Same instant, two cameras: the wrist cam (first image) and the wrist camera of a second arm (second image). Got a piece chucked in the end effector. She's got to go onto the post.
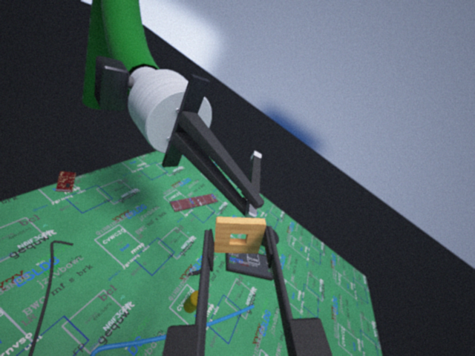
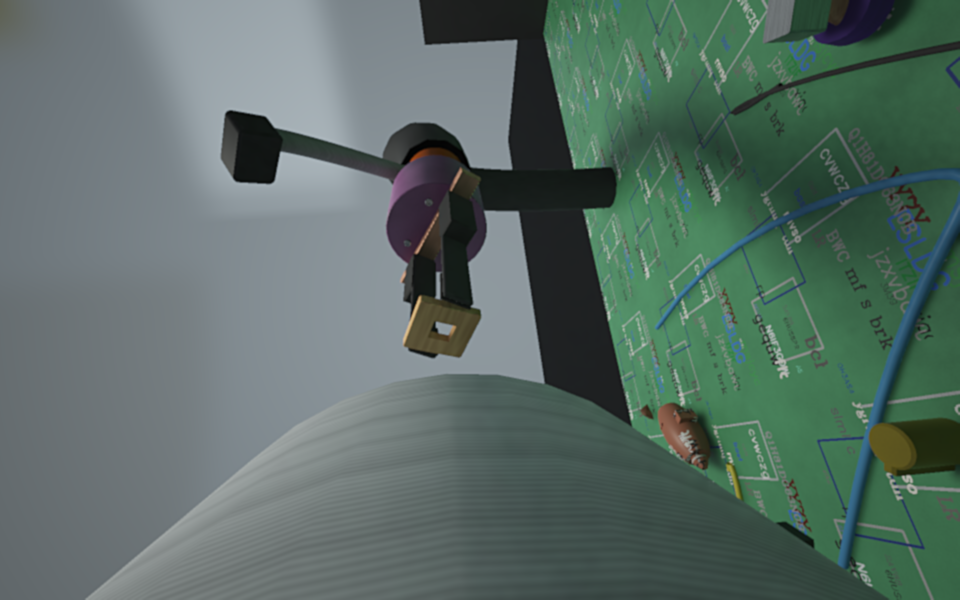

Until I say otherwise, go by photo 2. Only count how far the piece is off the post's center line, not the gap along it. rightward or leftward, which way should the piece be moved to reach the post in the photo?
rightward

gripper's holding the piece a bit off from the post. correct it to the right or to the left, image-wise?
to the right

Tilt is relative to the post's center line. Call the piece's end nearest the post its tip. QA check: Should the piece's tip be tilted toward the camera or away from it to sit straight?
The tip should be tilted 10° away from the camera.

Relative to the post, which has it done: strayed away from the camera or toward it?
toward

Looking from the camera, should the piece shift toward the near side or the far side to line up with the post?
Far side
